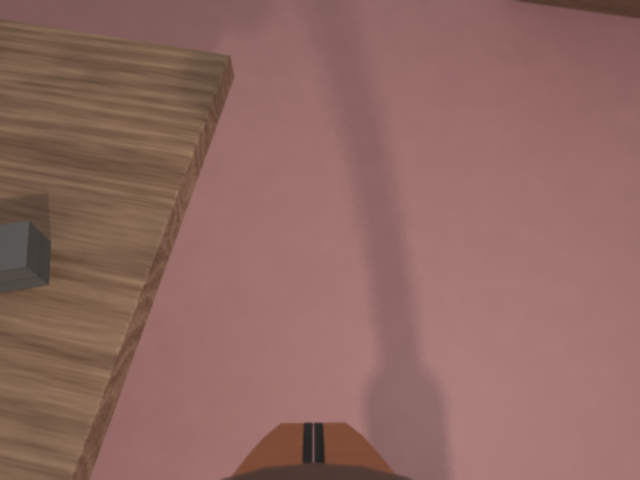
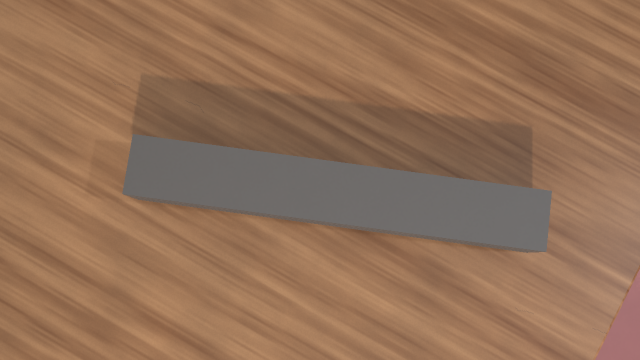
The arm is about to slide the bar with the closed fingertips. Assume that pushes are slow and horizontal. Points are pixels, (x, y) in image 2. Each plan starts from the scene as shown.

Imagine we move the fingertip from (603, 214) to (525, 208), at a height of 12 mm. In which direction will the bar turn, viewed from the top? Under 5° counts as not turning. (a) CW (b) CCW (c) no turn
c

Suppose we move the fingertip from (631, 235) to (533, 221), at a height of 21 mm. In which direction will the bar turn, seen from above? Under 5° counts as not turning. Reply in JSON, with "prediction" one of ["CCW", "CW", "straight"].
{"prediction": "straight"}

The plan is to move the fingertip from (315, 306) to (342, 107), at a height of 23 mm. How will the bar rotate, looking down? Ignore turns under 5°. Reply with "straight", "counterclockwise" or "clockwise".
clockwise

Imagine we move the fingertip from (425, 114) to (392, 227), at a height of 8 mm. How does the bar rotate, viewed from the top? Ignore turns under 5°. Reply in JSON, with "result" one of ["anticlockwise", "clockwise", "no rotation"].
{"result": "clockwise"}

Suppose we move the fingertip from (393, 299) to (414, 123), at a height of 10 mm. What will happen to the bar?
It slides, and turns counterclockwise by about 35° (seen from above).

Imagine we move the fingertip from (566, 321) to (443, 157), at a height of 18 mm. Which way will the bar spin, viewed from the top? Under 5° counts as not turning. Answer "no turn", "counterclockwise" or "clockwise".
counterclockwise

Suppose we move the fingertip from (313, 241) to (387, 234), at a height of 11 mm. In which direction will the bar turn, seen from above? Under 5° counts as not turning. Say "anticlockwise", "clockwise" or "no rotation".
no rotation

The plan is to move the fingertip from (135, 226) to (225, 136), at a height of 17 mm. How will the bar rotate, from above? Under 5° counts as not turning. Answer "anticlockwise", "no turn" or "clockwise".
clockwise

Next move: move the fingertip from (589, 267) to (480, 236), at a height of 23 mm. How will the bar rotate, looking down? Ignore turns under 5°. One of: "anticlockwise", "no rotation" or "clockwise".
no rotation

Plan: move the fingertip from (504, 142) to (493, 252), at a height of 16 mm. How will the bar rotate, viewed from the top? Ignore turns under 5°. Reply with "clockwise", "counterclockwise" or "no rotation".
clockwise
